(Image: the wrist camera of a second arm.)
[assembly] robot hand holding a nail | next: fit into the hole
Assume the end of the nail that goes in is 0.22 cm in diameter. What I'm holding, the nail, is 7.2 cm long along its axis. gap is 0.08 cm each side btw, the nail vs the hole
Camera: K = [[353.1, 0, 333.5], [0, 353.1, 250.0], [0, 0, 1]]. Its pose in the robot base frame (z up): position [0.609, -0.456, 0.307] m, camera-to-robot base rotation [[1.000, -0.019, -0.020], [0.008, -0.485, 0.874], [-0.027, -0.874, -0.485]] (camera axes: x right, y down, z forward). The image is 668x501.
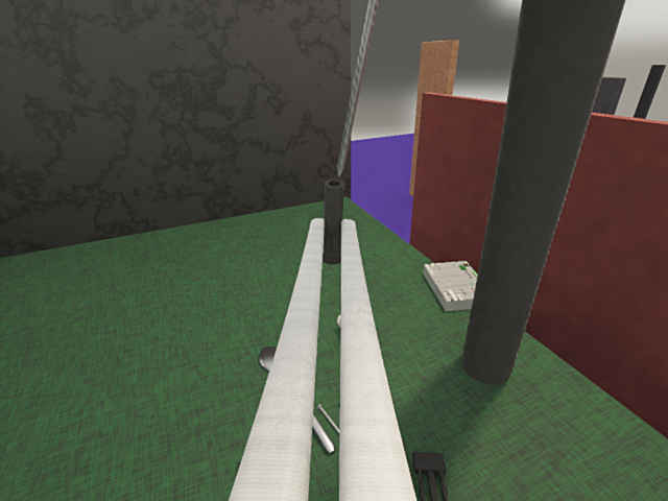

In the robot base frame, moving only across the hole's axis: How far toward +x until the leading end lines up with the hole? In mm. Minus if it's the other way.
-1.2
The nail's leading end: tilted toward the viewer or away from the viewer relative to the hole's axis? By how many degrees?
5° away
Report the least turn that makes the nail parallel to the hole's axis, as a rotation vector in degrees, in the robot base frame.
[-5, -8, -1]
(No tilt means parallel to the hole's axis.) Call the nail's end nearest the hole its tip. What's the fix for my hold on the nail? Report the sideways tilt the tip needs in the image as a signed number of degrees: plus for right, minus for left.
8°
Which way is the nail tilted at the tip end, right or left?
Left
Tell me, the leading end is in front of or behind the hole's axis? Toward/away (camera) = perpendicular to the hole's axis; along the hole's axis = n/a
In front
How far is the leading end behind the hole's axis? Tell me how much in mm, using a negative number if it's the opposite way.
-1.2
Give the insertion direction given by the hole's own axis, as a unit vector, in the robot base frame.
[-0.06, 0.15, -0.99]
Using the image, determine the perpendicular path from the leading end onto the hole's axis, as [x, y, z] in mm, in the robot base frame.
[-1.2, 1.2, 0.3]
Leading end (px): (338, 177)
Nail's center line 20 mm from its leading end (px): (351, 114)
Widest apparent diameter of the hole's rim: 12 px
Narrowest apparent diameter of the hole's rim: 5 px
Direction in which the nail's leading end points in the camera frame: [-0.16, 0.72, 0.67]
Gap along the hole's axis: 2.9 mm
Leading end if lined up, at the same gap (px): (334, 175)
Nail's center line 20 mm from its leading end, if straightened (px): (341, 111)
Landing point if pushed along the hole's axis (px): (338, 185)
